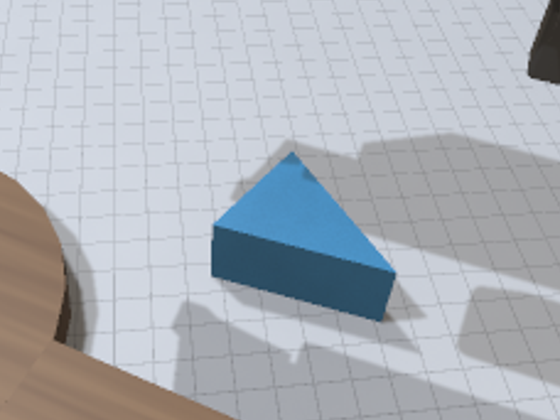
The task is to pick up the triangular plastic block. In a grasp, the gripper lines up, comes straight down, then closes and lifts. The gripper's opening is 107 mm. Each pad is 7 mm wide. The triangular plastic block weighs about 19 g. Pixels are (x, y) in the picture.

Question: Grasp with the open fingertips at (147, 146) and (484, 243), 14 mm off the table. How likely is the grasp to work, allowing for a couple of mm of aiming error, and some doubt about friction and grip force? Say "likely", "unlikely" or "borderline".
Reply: borderline
